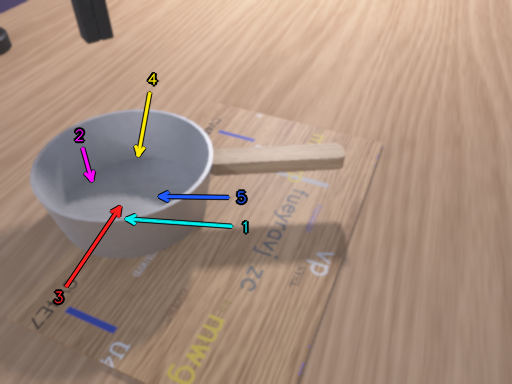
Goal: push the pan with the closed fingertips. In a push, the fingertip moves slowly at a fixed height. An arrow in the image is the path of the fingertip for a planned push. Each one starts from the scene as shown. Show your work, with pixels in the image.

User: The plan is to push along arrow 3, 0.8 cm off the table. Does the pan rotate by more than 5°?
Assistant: Center of mass: (140, 186)
Path: (66, 286) to (119, 207)
Looking along the push, its line passes 1.4 cm left of the center of mass.
Pushing on the left turns it clockwise.
Answer: Yes

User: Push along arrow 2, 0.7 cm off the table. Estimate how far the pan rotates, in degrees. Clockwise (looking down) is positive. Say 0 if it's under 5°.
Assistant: Center of mass: (140, 186)
Path: (82, 148) to (91, 180)
Looking along the push, its line passes 4.1 cm right of the center of mass.
Pushing on the right turns it counterclockwise.
Answer: -9
